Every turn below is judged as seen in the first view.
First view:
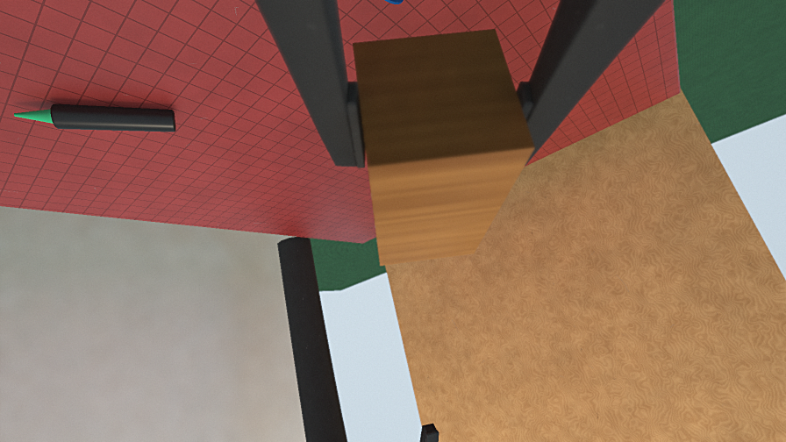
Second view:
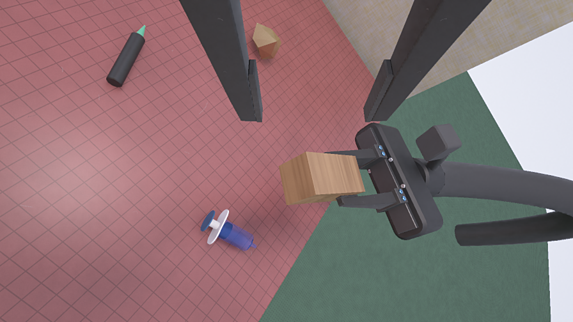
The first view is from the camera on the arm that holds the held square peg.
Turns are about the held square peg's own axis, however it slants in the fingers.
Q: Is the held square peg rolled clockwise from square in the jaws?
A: No
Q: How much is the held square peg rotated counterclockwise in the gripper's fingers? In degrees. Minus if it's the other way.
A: +8
